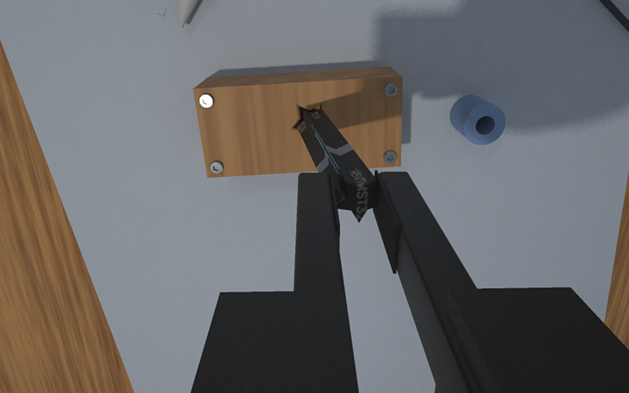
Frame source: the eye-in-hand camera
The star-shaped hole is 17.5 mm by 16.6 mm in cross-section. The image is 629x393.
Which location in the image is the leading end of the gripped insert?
(312, 121)
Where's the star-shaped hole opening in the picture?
(310, 121)
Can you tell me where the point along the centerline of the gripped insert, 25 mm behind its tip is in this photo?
(321, 136)
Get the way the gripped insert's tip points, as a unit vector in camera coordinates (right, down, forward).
[-0.15, -0.39, 0.91]
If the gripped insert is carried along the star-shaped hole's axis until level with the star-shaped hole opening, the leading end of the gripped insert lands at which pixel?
(312, 119)
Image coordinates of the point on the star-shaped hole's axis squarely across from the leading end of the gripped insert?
(310, 123)
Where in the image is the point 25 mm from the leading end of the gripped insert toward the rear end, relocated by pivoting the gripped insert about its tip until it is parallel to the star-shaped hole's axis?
(313, 136)
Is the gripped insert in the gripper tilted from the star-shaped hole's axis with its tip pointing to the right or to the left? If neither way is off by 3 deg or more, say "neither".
Left
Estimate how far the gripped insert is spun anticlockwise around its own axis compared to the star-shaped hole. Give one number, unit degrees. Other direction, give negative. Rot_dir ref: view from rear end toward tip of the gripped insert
-3
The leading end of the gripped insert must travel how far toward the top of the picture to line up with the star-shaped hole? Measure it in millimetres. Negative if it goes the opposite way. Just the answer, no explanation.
-0.8
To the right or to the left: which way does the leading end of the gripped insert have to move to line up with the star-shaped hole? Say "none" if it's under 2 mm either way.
none
